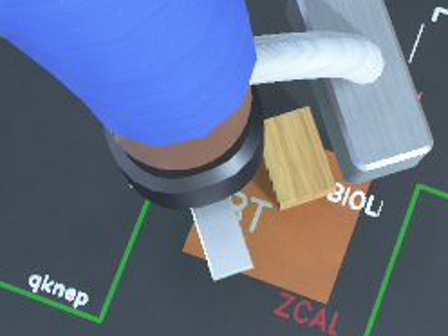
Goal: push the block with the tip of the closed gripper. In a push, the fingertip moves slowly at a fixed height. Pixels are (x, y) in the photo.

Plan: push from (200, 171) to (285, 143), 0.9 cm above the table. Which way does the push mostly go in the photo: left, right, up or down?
right

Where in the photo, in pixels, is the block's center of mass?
(294, 158)

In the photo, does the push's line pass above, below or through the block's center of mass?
Above it

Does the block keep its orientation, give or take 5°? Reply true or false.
false
